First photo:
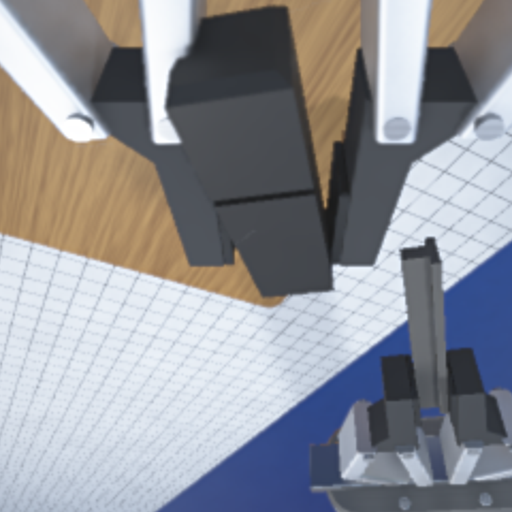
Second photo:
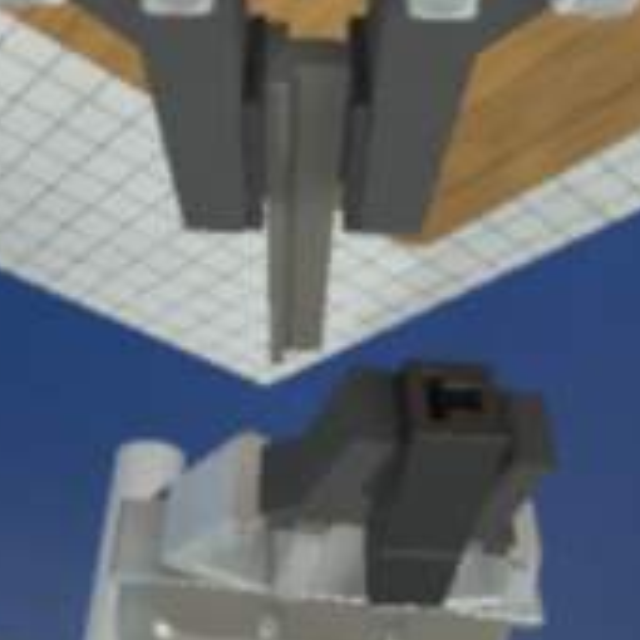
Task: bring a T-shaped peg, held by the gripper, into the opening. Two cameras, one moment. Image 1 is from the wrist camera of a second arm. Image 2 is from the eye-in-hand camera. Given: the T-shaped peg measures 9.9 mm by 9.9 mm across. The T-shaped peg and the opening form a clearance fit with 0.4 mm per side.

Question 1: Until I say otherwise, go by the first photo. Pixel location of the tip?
(419, 251)
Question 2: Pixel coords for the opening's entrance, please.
(296, 262)
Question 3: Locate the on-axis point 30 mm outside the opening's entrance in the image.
(311, 307)
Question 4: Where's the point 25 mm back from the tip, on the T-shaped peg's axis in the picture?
(423, 309)
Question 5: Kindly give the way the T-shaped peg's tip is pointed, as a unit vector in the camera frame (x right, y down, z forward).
[-0.24, -0.73, -0.63]
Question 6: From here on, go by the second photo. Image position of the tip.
(295, 340)
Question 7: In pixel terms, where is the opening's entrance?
(454, 397)
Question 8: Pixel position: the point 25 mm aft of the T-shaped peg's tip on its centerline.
(298, 279)
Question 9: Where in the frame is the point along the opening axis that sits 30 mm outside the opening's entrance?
(486, 291)
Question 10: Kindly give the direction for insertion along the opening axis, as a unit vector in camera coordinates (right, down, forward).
[-0.09, 0.81, 0.58]
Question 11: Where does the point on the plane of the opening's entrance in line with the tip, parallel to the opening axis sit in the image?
(292, 370)
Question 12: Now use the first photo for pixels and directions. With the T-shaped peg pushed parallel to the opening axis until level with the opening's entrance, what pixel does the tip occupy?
(421, 234)
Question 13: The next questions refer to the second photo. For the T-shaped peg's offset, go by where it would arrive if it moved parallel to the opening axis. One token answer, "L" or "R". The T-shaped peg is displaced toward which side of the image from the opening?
L
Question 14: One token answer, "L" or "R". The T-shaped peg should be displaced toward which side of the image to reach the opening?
R
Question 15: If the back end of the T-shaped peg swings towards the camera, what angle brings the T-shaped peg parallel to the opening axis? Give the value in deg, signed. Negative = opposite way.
-16
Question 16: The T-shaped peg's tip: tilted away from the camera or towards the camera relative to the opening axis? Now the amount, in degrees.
16° away
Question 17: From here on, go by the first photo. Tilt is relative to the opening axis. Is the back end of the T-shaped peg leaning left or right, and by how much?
Right, 4°
